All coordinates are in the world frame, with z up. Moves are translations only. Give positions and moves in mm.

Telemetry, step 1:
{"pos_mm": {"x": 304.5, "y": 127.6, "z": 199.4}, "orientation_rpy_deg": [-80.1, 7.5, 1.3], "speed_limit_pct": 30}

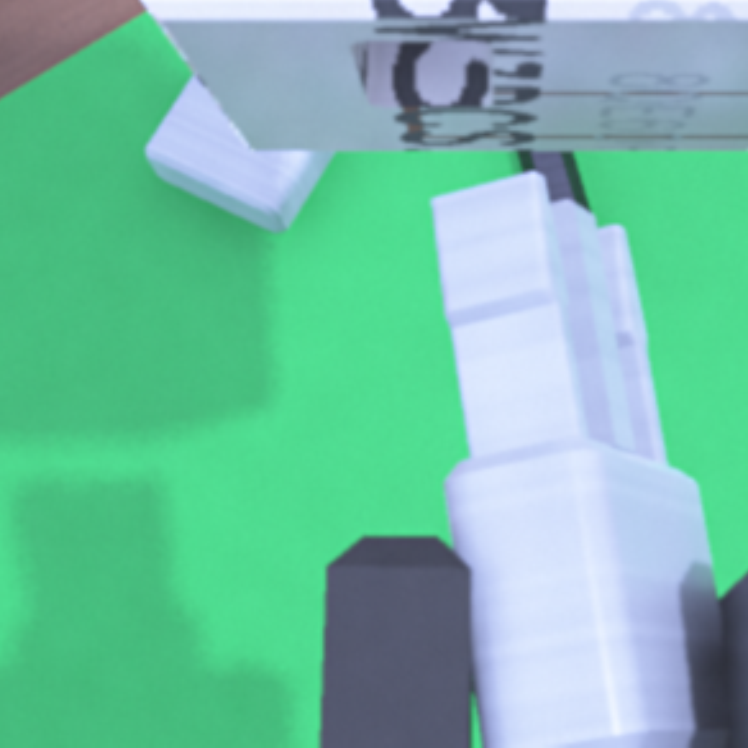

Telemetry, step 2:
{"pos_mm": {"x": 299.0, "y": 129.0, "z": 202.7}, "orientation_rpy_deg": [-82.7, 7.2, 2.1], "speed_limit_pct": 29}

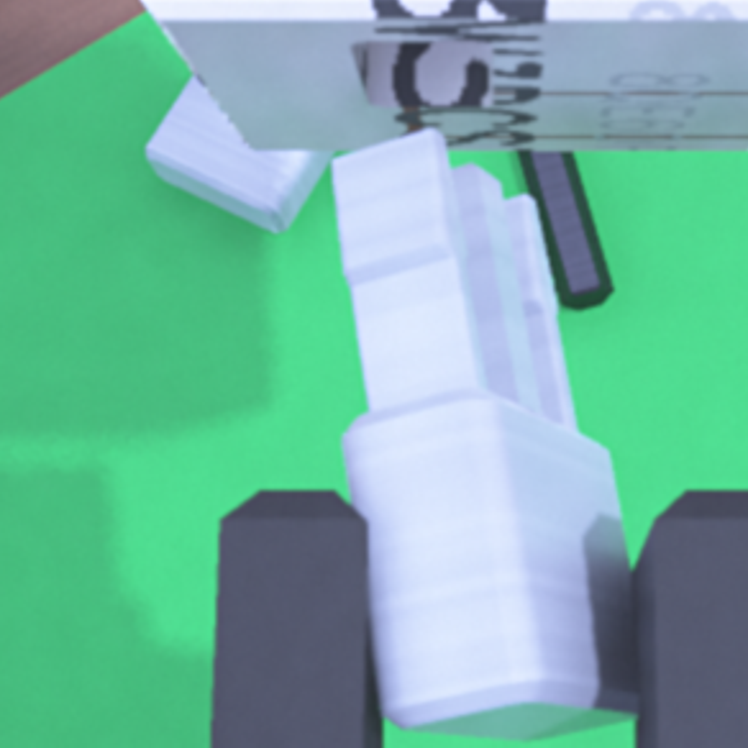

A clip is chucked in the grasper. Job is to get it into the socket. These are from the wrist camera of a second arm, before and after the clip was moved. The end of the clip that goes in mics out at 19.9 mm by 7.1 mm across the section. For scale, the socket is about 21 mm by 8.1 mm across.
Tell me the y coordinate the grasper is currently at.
129.0 mm
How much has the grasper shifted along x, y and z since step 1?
{"x": -5.5, "y": 1.4, "z": 3.3}
